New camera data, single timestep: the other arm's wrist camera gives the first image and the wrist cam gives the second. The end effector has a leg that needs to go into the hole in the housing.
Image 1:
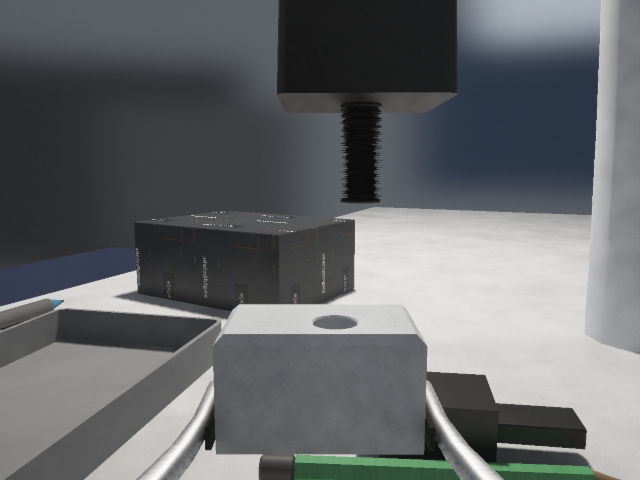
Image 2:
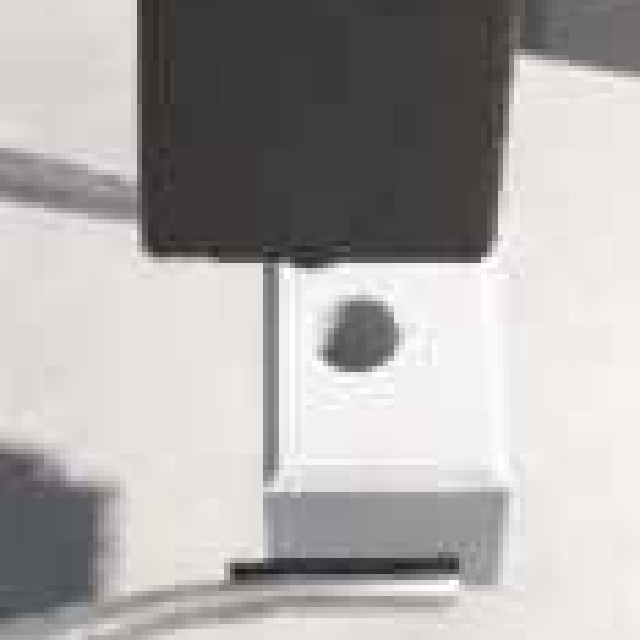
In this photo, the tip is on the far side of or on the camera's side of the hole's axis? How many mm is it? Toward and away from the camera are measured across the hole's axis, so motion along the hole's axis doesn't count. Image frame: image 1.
camera's side, 3.9 mm
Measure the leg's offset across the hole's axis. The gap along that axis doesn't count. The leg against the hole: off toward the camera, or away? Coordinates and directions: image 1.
toward the camera
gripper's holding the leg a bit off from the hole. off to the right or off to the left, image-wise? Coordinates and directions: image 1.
to the right
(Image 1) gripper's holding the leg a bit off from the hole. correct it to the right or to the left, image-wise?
to the left
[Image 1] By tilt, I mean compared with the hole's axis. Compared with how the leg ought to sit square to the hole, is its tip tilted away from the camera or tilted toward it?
Toward it
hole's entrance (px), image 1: (335, 322)
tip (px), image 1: (360, 202)
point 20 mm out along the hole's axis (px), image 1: (335, 224)
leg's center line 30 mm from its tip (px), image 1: (361, 37)
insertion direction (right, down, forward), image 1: [0.00, 0.99, 0.16]
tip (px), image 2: (311, 236)
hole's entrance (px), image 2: (354, 333)
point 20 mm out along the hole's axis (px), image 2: (355, 222)
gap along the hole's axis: 24.7 mm
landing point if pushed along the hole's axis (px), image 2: (313, 373)
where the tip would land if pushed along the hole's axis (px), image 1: (359, 328)
